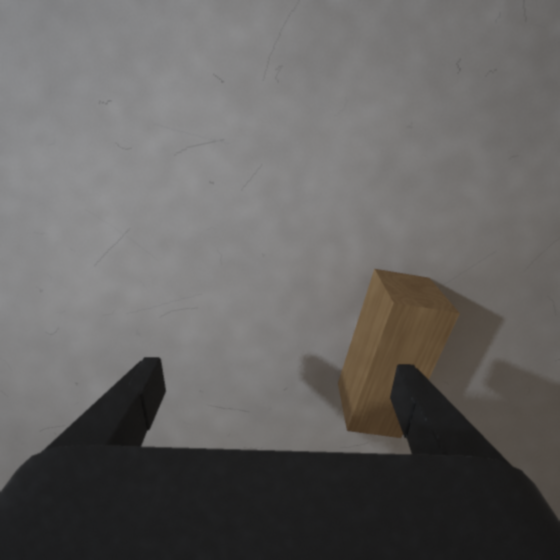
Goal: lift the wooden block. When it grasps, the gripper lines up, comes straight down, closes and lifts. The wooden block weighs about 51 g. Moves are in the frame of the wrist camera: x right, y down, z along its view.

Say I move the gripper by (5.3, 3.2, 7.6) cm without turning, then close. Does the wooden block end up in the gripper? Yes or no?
Yes

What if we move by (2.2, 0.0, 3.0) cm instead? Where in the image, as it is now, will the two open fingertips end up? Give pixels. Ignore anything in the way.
(233, 357) and (419, 362)

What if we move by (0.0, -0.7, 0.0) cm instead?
(164, 356) and (392, 362)

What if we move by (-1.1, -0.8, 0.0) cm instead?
(134, 353) and (363, 359)

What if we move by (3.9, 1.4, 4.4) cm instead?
(268, 377) and (440, 382)

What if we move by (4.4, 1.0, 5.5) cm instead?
(278, 365) and (440, 370)

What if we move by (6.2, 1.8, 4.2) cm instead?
(313, 388) and (487, 393)

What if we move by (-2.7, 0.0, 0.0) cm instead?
(94, 374) and (323, 381)

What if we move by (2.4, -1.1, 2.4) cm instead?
(235, 335) and (429, 341)
